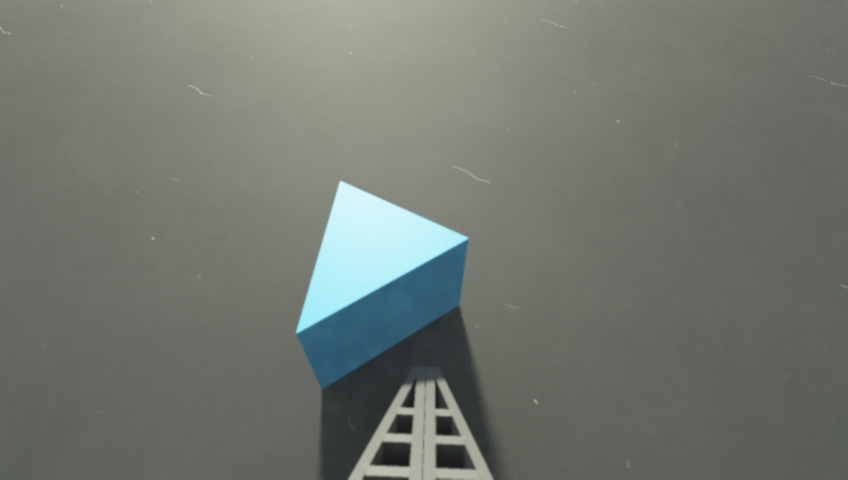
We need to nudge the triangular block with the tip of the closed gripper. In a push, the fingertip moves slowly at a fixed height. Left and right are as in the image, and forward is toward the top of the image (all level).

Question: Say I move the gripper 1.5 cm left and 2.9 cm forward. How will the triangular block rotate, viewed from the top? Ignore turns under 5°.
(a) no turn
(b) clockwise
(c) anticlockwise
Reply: a
